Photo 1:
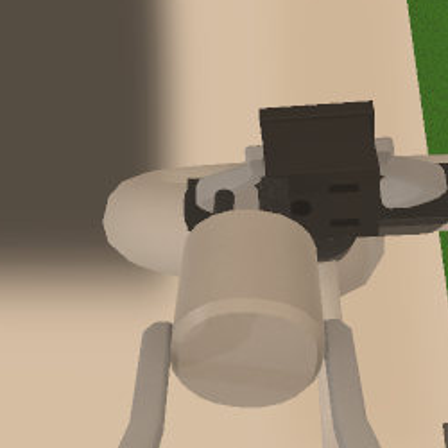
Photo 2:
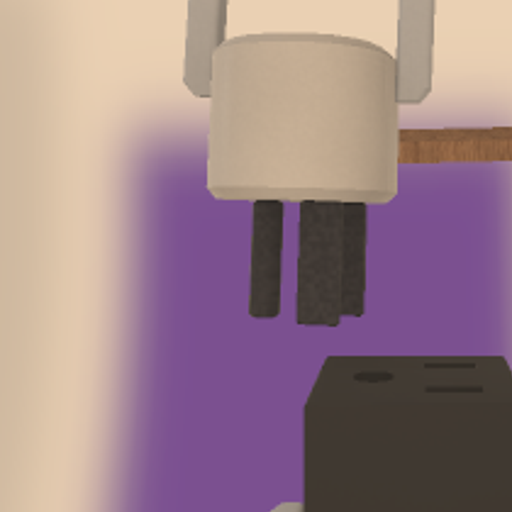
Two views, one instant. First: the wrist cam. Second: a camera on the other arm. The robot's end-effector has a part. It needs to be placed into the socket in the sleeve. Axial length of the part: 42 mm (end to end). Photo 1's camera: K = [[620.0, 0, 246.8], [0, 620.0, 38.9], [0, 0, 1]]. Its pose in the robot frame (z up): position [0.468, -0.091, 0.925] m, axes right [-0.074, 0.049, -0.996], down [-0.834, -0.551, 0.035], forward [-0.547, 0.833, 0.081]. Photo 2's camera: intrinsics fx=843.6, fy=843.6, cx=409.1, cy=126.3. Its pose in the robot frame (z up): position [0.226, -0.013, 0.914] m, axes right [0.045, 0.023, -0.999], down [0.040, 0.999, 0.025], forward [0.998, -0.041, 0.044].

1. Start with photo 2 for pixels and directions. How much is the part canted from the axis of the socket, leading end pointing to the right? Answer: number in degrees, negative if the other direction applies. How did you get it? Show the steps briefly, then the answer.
Leading end at (299, 318)
30 mm back along its center line: (306, 124)
If it were straight, that would be at (300, 123)
The difference has a component of 5.0 px to the right
At about 6.44 px/mm, that's 5.0 / 6.44 = 0.8 mm
Its tail end leans asin(0.8 / 30) = 2° that way, so its leading end points to the left
Answer: -2
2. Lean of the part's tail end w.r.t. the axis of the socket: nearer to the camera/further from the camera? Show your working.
If it were straight, the part would be seen about 80° from end-on
It's seen about 83° from end-on
Its tail end leans 83 - 80 = 3° further from the camera, so its leading end points nearer to the camera
Answer: further
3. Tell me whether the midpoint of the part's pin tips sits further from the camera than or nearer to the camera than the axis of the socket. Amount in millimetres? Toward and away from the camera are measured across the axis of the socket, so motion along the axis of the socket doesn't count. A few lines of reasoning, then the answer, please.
Photo 2: leading end at (299, 318), socket at (415, 376)
Photo 1: leading end at (249, 197), socket at (324, 207)
Let g be the gap along the axis, d the offset away from photo 2's camera, and s the offset to the right in photo 2
s ≈ -16.9 mm
In photo 2 it looks 8.6 mm out along the axis: 0.97 g + 0.25 d + 0.02 s = 8.6
In photo 1 it looks -3.5 mm out along the axis: 0.75 g - 0.66 d - 0.03 s = -3.5
Solving: g = 5.9 mm, d = 12.8 mm
Answer: further, 12.8 mm
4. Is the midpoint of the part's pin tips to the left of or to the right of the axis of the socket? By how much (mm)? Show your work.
Leading end at (299, 318), socket at (415, 376)
Gap along the axis ≈ 5.9 mm
Pushed straight in, it lands at (299, 357)
Its miss has a component of 115.7 px to the left
Scale that way ≈ 6.84 px/mm
Offset = 115.7 / 6.84 = 16.9 mm
Answer: left, 16.9 mm
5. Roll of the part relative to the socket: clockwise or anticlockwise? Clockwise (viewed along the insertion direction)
clockwise
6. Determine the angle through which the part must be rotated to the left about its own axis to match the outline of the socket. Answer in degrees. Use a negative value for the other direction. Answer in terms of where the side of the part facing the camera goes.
-13
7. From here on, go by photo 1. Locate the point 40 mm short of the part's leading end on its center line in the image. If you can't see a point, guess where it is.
(247, 354)
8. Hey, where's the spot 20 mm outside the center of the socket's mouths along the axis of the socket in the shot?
(331, 275)
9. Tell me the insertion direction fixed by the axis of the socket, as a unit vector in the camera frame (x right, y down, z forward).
[0.03, -0.55, 0.83]
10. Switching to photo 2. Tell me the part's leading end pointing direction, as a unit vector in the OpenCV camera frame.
[-0.02, 0.99, -0.10]
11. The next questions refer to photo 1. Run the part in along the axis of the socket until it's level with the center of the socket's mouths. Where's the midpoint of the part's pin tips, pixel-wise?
(249, 178)
